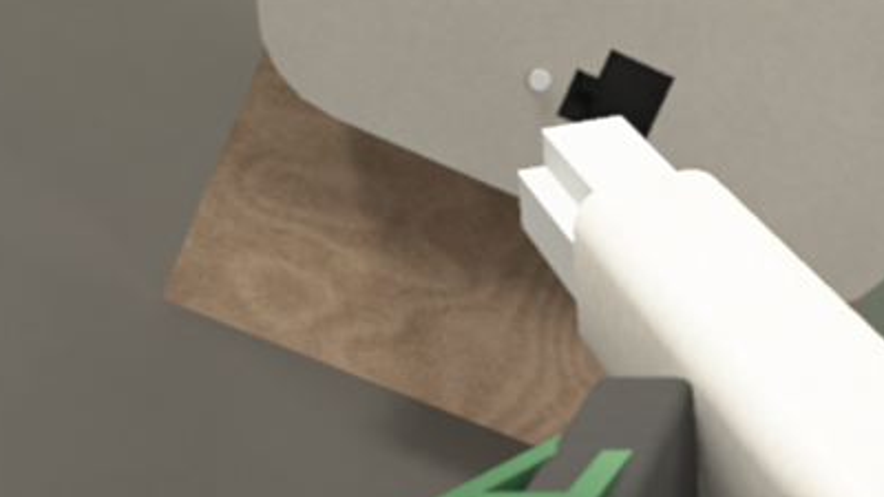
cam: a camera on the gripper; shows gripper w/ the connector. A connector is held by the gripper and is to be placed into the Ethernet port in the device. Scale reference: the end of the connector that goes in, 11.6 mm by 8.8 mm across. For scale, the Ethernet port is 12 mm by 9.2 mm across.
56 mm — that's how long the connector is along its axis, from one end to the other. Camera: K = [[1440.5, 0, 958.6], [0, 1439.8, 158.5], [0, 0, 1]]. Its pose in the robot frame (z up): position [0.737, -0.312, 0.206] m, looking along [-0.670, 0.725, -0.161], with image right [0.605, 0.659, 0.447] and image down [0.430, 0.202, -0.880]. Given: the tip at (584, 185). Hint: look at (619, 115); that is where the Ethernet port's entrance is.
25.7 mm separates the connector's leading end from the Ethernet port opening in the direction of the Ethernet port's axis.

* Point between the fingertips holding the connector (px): (840, 447)
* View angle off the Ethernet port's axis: 14°
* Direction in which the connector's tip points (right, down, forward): [-0.53, -0.37, 0.76]
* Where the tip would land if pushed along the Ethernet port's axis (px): (621, 122)

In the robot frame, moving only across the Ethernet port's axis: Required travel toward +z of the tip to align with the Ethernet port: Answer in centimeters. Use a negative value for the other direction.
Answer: 0.06

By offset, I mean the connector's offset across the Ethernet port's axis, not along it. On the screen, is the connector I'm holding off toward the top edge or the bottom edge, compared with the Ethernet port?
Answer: bottom

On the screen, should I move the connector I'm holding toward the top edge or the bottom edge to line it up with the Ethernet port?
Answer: top

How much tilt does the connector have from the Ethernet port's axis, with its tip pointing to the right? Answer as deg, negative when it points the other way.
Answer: -26

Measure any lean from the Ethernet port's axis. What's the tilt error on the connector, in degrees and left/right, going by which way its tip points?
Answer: 26° left

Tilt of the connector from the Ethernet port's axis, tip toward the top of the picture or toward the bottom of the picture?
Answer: Up

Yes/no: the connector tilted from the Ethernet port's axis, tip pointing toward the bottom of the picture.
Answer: No

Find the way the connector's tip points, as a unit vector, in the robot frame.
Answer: [-0.99, 0.13, -0.03]

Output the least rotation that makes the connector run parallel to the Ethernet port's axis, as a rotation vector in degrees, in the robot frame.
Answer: [1, 2, -28]

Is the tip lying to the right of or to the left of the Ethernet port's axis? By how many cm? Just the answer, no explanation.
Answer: 0.01 cm right

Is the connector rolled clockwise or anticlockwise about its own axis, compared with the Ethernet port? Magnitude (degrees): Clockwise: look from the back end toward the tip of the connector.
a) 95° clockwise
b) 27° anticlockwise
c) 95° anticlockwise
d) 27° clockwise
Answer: b

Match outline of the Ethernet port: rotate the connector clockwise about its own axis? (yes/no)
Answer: Yes
